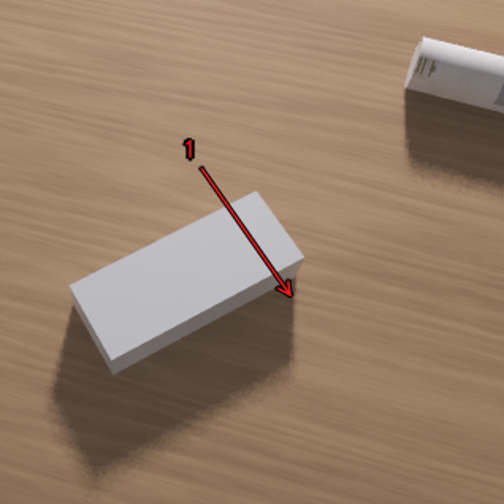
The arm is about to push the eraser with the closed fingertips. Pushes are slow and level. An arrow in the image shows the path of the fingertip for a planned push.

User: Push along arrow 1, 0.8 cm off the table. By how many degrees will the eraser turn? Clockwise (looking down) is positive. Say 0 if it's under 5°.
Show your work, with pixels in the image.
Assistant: The push goes from [201, 168] to [290, 294].
In the image, it goes mostly down.
The center of mass is at [186, 280].
The push's line passes right of the center of mass.
Pushing down, right of the center of mass, turns it clockwise.
Answer: 54
